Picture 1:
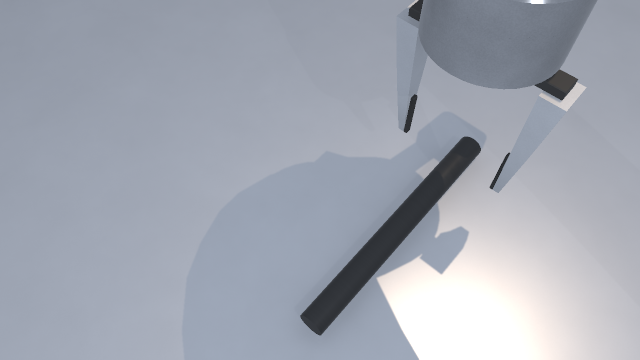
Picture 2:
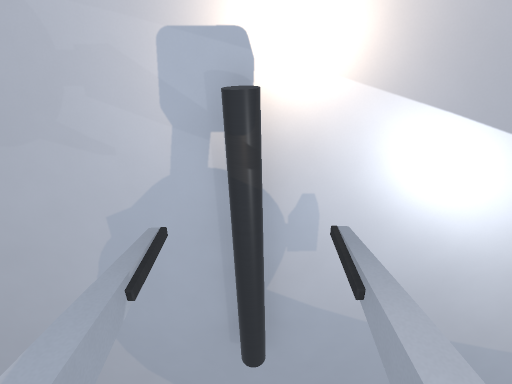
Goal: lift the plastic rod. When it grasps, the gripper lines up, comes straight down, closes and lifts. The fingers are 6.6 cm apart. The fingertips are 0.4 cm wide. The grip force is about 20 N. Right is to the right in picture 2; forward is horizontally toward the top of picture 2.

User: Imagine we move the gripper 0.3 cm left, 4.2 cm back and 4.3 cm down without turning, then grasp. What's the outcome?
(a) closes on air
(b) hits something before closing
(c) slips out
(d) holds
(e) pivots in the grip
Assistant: d
